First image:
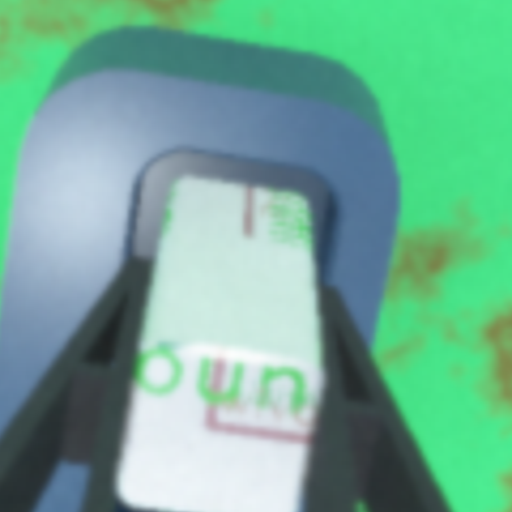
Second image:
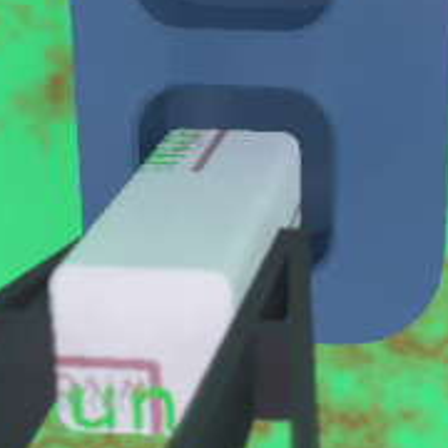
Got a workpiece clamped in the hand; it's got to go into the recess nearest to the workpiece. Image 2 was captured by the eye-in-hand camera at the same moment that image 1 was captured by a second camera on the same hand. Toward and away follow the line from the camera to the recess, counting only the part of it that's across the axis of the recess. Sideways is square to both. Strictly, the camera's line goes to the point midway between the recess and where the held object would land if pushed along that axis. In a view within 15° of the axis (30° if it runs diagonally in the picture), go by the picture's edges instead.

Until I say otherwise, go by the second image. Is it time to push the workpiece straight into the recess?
Yes. It's lined up and straight, so push it straight in.
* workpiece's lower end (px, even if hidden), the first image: [231, 248]
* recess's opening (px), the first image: [229, 256]
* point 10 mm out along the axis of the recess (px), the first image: [227, 293]
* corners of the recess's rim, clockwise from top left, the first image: [144, 147], [344, 178], [310, 361], [116, 333]
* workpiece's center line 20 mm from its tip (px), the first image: [226, 326]
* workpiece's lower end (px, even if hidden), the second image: [233, 193]
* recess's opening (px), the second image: [234, 185]
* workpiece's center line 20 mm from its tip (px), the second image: [196, 259]
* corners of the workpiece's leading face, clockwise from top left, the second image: [169, 131], [295, 135], [295, 254], [173, 249]
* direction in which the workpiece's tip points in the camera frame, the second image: [0.05, -0.31, 0.95]
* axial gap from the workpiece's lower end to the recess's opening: 0.2 mm
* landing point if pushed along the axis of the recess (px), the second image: [233, 193]
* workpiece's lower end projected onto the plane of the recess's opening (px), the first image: [231, 248]
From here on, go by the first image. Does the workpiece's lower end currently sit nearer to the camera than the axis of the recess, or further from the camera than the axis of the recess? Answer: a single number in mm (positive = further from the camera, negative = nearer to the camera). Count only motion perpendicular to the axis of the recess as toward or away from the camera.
-0.9
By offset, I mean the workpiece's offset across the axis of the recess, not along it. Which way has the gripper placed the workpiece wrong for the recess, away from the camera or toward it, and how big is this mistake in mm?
Toward the camera, 0.9 mm.
